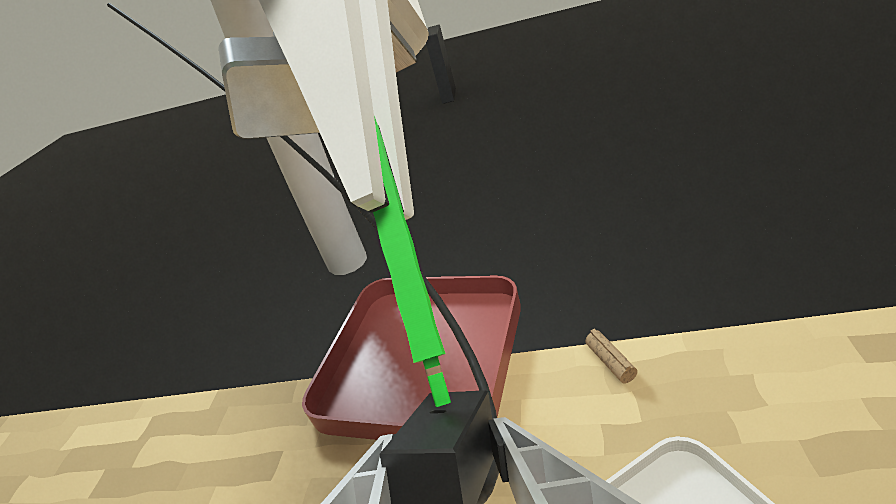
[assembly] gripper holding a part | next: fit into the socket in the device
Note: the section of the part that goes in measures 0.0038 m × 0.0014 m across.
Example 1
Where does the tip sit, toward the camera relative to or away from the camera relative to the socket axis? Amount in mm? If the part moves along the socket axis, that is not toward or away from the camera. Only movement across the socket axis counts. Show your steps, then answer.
Tip at (443, 404), socket at (437, 411)
Gap along the axis ≈ 1.6 mm
Pushed straight in, it lands at (444, 411)
Its miss has a component of 1.0 px toward the camera
Scale that way ≈ 1.6 px/mm
Offset = 1.0 / 1.6 = 0.6 mm
So: toward, 0.6 mm
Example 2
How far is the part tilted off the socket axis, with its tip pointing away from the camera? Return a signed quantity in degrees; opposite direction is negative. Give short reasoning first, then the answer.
If it were straight, the part would be seen about 70° from end-on
It's seen about 88° from end-on
Its back end leans 88 - 70 = 18° away from the camera, so its tip points toward the camera
So: -18
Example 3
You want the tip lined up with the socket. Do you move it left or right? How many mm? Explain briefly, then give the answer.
Tip at (443, 404), socket at (437, 411)
Gap along the axis ≈ 1.6 mm
Pushed straight in, it lands at (444, 411)
Its miss has a component of 6.6 px right
Scale that way ≈ 4.3 px/mm
Offset = 6.6 / 4.3 = 1.5 mm
So: left, 1.5 mm
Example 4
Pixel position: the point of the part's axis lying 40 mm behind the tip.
(397, 245)
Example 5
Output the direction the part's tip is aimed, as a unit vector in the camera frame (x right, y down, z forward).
[0.29, 0.93, -0.23]
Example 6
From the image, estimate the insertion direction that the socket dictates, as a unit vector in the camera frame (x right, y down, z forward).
[0.15, 0.99, 0.07]
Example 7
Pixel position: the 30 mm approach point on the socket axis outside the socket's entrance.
(417, 285)
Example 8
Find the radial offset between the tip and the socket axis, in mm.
1.6 mm
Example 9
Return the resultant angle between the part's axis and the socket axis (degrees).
19°
